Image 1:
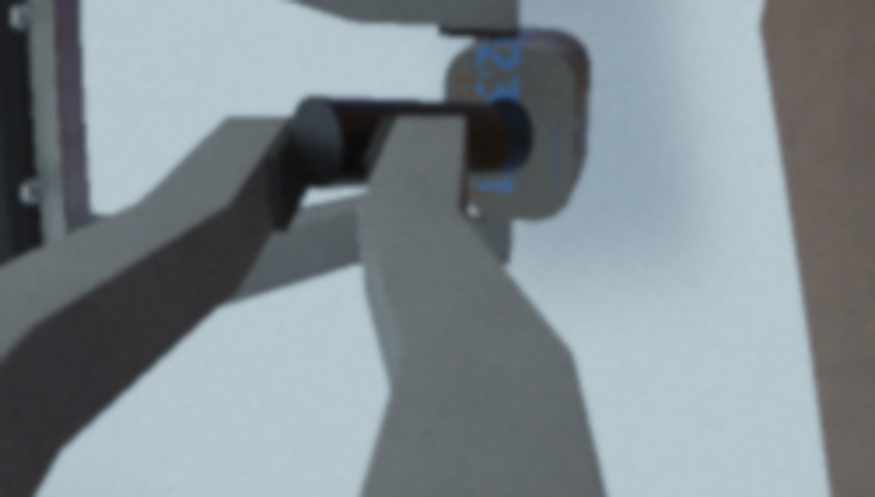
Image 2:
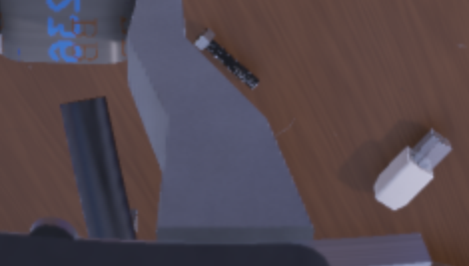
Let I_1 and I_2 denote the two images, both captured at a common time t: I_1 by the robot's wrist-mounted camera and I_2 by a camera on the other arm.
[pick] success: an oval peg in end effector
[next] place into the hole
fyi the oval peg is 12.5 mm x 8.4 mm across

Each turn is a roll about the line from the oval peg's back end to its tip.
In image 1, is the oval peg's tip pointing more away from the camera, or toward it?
Away

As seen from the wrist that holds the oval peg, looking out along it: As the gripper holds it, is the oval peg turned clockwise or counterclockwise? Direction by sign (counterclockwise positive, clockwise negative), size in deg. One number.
10
